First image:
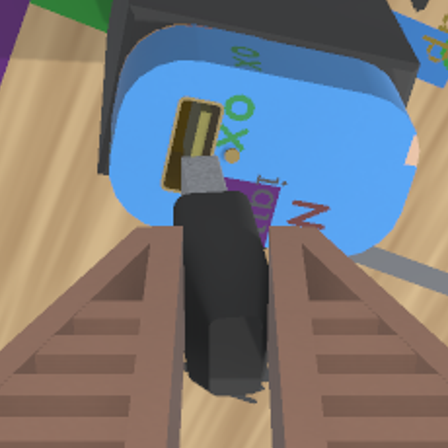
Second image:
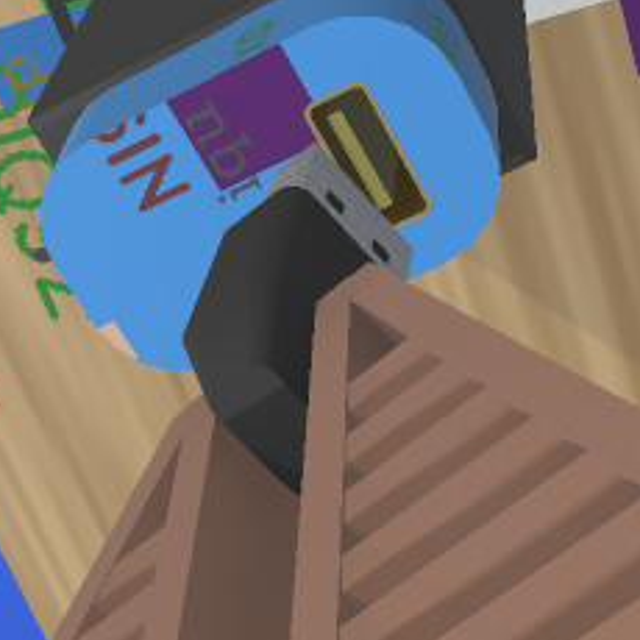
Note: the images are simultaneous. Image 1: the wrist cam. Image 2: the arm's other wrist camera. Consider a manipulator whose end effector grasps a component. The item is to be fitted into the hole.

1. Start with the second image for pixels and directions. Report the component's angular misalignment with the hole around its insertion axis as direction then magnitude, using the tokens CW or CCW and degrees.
CCW 13
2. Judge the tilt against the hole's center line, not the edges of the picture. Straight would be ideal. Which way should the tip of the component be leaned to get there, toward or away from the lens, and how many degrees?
Away from the lens, 2°
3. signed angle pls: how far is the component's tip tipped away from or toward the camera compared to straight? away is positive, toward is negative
-2°
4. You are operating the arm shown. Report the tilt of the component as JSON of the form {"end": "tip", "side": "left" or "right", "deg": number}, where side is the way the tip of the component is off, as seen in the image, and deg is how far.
{"end": "tip", "side": "right", "deg": 4}
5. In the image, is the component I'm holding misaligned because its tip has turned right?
Yes
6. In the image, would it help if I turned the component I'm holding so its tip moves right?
No
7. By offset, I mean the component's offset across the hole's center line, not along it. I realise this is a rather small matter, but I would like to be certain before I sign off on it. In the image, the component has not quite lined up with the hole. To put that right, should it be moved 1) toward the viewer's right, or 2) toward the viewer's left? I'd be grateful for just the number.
1
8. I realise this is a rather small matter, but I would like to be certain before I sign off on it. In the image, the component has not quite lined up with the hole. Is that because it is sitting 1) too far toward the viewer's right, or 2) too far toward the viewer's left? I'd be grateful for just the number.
2
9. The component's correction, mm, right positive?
1 mm
